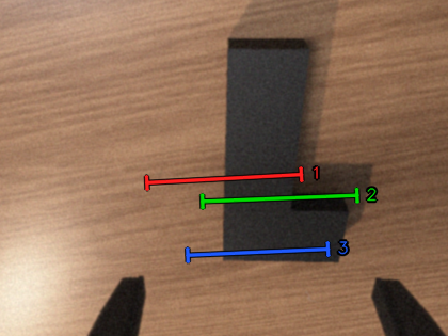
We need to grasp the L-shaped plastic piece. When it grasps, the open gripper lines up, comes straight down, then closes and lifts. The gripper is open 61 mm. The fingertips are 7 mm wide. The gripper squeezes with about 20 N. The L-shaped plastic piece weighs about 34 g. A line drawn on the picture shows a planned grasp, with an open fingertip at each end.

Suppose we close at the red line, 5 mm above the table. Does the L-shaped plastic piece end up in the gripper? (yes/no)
yes
